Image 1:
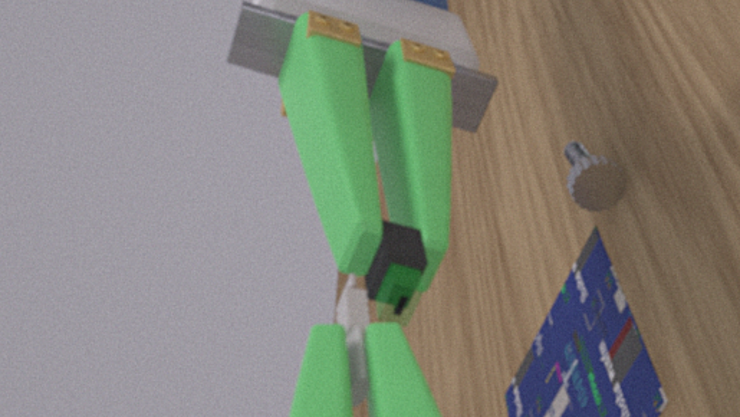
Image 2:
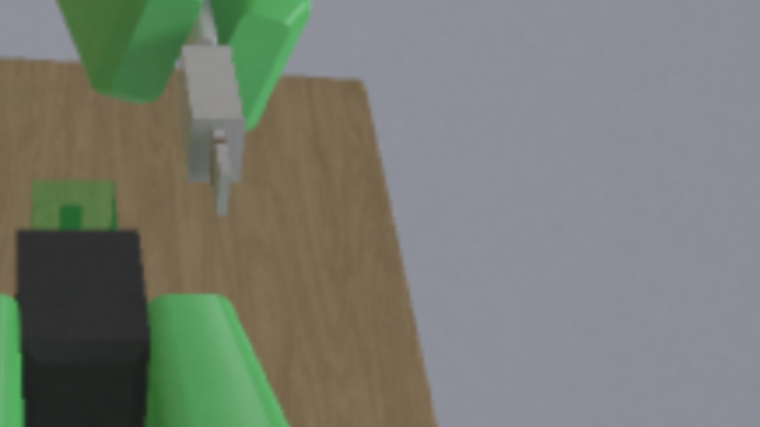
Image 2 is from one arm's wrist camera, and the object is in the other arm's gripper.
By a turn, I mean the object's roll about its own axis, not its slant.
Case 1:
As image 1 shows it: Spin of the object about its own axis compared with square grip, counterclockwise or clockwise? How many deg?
clockwise, 17°
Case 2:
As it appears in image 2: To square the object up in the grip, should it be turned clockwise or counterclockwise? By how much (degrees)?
clockwise, 17°
